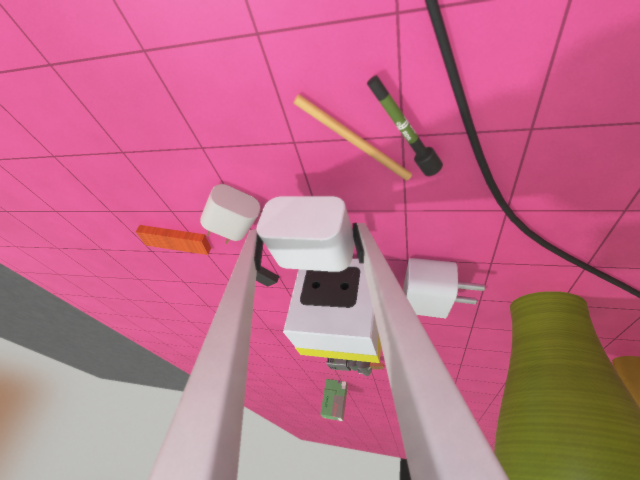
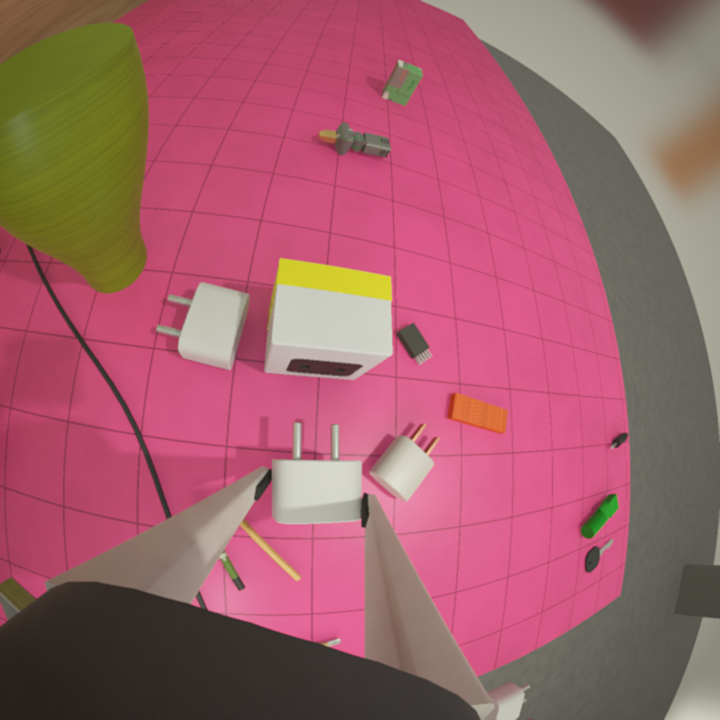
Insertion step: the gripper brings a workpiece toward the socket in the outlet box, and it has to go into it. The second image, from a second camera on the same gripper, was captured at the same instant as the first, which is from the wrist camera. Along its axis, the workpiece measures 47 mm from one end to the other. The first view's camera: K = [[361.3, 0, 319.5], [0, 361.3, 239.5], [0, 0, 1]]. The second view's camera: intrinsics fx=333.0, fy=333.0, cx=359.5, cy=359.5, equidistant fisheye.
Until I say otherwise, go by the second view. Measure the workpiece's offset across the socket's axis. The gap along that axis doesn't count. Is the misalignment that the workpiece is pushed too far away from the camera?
No
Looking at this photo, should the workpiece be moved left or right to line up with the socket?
It should be moved right.
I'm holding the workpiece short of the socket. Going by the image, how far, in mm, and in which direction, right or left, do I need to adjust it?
2.5 mm, right
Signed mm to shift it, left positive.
-2.5 mm
